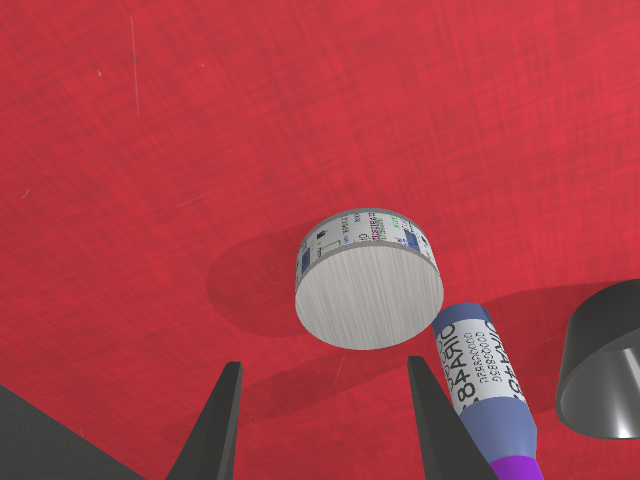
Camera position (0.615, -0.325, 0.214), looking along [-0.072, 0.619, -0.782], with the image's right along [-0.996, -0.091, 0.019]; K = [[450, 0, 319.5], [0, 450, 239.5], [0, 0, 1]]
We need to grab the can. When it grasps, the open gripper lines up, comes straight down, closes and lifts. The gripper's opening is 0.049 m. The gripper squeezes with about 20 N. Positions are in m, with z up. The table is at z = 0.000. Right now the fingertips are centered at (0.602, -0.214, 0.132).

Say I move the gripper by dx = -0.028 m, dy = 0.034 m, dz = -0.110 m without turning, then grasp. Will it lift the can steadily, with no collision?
No

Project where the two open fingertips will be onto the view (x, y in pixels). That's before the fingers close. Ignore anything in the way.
(318, 233) and (409, 230)
